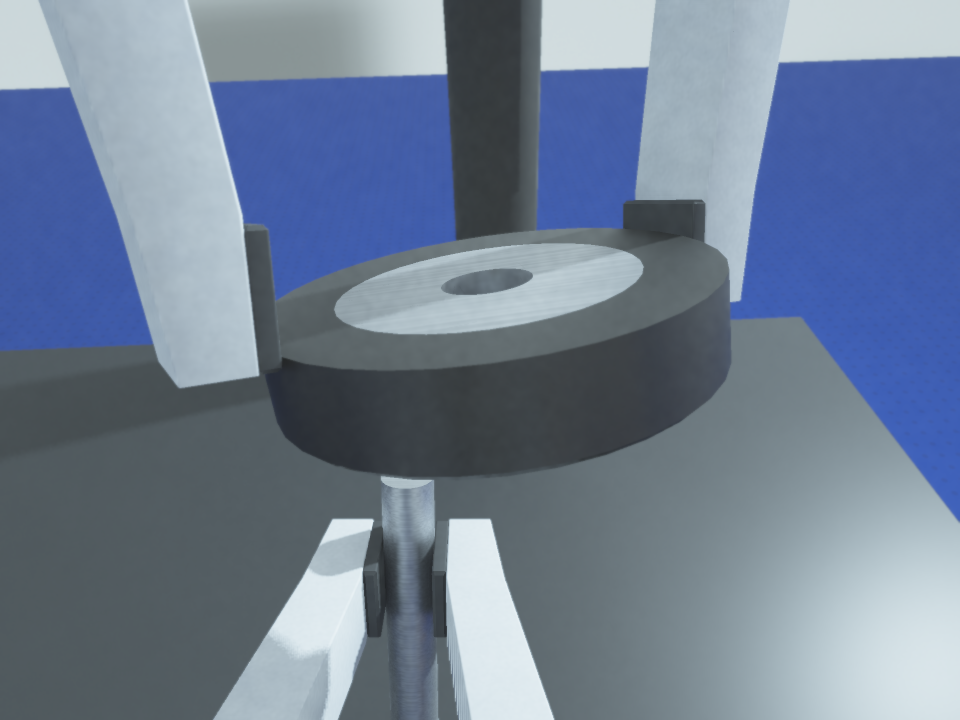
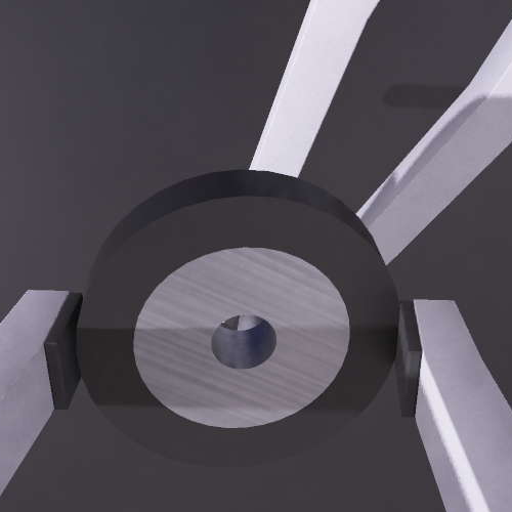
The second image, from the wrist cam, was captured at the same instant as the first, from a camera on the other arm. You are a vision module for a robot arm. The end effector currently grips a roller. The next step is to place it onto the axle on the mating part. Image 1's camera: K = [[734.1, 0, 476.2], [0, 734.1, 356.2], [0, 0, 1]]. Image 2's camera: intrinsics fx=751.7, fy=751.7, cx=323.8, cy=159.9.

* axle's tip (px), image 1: (407, 476)
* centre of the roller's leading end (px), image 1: (499, 369)
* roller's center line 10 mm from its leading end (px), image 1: (488, 292)
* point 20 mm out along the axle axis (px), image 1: (403, 362)
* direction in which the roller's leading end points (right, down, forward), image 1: [0.14, 0.93, 0.35]
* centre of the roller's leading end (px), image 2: (240, 305)
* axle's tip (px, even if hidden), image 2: (253, 348)
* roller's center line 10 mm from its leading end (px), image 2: (243, 337)
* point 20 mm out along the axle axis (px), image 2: (245, 406)
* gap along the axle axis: 26.7 mm
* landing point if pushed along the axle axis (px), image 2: (252, 238)
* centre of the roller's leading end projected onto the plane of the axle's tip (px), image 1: (497, 556)
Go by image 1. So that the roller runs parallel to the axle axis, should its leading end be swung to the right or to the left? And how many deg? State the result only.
8° left
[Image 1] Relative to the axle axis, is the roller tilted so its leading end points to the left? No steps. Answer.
no
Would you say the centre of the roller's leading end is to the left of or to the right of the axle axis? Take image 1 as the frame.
right
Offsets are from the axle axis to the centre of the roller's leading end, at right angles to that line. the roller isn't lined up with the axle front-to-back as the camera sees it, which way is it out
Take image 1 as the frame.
forward, toward the camera
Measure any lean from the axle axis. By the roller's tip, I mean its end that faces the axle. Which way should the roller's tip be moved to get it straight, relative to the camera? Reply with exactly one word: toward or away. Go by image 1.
toward
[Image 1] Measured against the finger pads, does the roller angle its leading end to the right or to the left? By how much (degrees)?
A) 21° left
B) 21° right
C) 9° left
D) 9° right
D
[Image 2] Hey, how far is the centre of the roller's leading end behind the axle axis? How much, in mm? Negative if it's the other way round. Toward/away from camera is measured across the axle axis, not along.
-28.2
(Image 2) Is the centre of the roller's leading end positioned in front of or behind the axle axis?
in front
